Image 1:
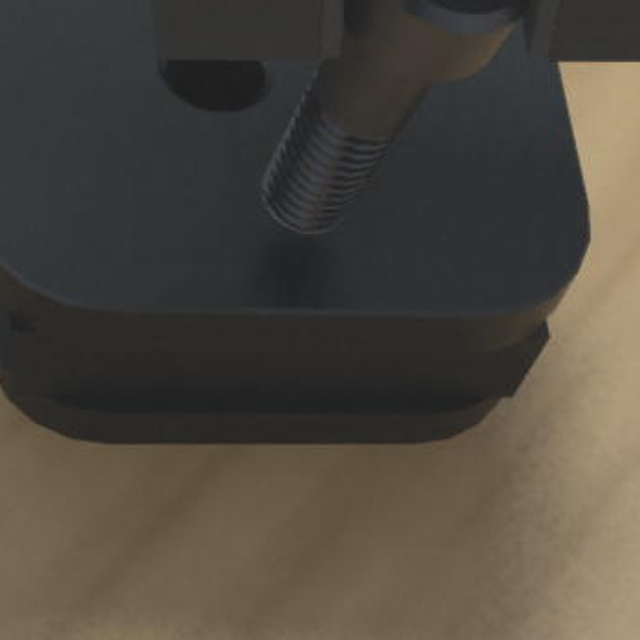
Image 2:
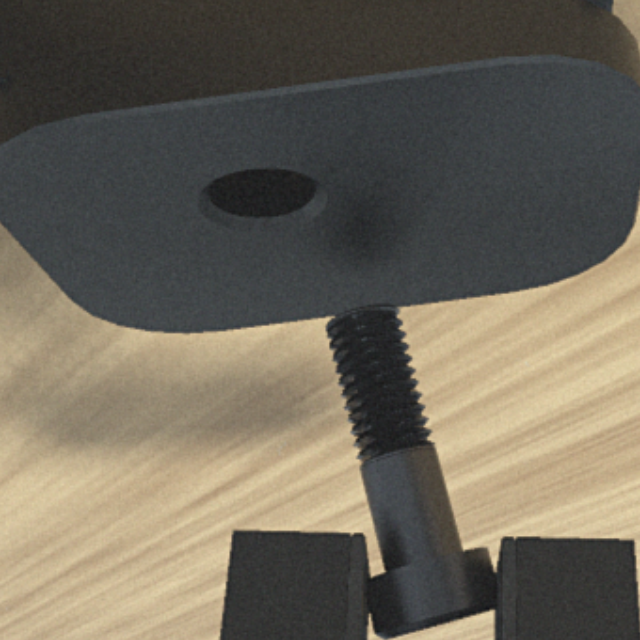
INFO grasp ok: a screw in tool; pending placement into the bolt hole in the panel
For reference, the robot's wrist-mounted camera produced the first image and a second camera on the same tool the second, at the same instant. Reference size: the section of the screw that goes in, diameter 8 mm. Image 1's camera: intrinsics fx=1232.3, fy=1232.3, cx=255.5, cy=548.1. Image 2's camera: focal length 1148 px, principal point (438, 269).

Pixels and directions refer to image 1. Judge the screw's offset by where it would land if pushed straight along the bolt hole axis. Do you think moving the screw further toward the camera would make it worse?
Yes

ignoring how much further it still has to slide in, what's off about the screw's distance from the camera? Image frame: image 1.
it's too close

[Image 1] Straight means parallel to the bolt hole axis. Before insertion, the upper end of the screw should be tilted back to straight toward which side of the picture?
Left

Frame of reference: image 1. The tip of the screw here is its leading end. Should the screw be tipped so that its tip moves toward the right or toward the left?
Its tip should move toward the right.

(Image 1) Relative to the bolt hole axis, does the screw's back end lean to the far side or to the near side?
near side
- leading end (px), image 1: (302, 196)
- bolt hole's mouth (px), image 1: (217, 65)
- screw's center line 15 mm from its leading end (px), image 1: (364, 92)
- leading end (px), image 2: (361, 316)
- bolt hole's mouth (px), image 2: (263, 201)
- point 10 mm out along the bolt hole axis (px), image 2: (268, 304)
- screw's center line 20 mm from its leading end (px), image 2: (411, 510)
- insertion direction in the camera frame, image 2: [-0.11, -0.90, 0.43]
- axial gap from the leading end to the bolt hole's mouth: 4.2 mm
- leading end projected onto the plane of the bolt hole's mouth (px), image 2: (358, 279)
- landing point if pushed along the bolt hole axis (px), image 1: (295, 227)
